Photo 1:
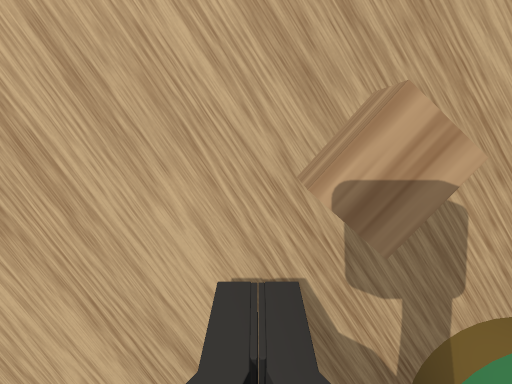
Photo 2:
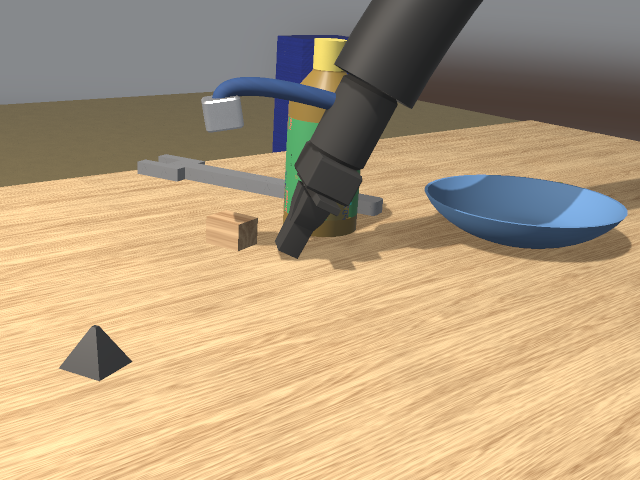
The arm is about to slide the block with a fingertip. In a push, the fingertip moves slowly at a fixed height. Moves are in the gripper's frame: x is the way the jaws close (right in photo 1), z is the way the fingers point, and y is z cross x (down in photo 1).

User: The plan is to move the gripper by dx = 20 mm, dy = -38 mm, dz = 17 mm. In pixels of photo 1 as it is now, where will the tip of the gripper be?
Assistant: (328, 164)

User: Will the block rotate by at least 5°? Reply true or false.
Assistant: true
